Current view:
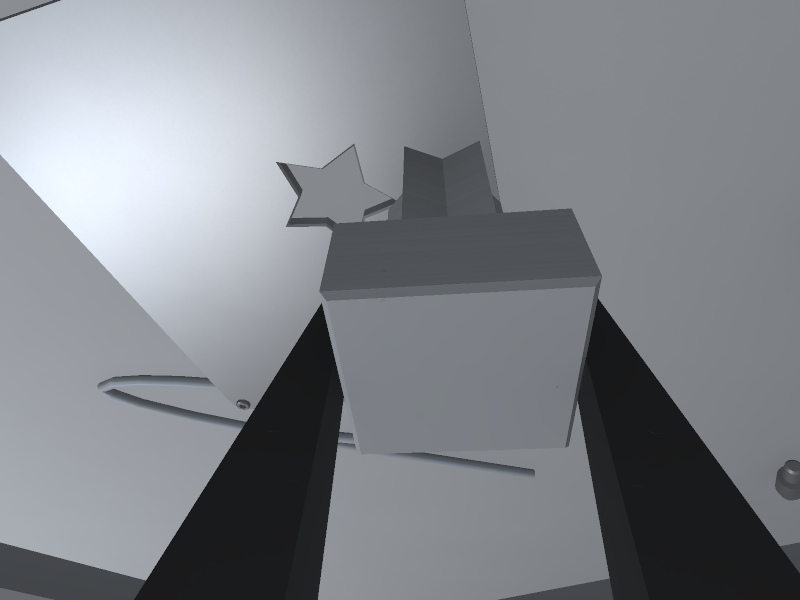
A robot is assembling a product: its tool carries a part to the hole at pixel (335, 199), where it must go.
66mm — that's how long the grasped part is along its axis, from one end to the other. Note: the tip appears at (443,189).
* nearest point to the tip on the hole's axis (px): (333,207)
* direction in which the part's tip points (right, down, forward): [0.02, -0.64, 0.77]
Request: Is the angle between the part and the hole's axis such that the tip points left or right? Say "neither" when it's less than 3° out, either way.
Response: neither
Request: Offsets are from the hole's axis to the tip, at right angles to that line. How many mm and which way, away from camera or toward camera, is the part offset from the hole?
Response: 10 mm toward the camera.
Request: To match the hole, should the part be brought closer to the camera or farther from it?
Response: Farther
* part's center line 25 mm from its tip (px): (448,243)
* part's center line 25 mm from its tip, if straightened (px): (444,254)
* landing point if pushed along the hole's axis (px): (443,181)
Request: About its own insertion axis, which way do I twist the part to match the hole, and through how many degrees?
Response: Counterclockwise, through 11 degrees.
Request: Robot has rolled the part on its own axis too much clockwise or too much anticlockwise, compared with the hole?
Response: clockwise
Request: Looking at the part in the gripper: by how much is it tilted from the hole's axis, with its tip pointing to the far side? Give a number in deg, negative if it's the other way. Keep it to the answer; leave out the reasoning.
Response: 7
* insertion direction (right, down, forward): [0.05, -0.73, 0.68]
